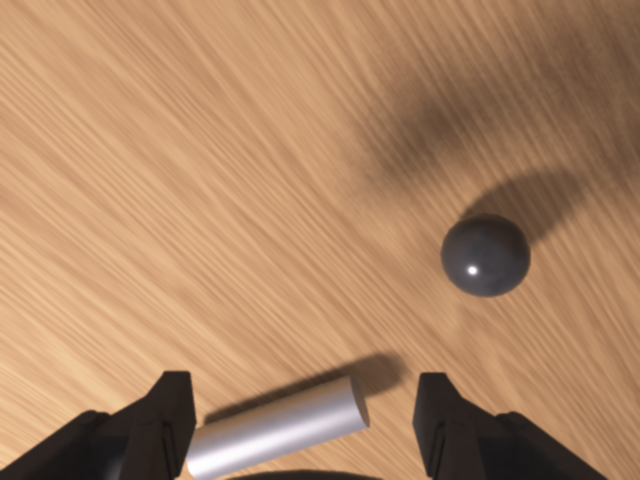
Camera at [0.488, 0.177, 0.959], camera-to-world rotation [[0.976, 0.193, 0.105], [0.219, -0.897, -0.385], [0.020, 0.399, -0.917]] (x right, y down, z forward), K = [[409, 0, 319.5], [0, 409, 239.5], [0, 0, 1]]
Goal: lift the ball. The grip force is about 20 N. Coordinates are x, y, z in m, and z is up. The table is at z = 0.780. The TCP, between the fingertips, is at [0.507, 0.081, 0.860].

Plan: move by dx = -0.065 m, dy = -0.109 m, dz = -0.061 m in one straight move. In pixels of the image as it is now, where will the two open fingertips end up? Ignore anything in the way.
[82, 446] and [213, 446]

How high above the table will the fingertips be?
0.019 m

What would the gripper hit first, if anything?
The steel rod
